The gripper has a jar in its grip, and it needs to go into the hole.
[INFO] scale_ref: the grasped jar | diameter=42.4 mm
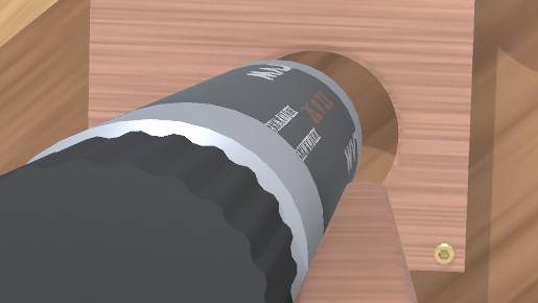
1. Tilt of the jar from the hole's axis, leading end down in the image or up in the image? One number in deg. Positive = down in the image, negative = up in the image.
1
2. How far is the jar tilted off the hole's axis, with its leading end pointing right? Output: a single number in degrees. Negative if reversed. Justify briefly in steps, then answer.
Leading end at [276, 142]
50 mm back along its center line: [188, 230]
If it were straight, that would be at [132, 235]
The difference has a component of 53.5 px right
At about 6.22 px/mm, that's 53.5 / 6.22 = 8.6 mm
Its tail end leans asin(8.6 / 50) = 10° that way, so its leading end points left
So: -10
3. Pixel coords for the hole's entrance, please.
[314, 134]
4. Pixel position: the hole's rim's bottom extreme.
[315, 216]
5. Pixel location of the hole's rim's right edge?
[397, 134]
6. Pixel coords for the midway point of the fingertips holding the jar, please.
[219, 190]
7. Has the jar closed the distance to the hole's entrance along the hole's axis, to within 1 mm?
no
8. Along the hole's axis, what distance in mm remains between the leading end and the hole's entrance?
10.6 mm
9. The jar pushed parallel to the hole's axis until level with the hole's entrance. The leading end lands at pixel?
[294, 130]
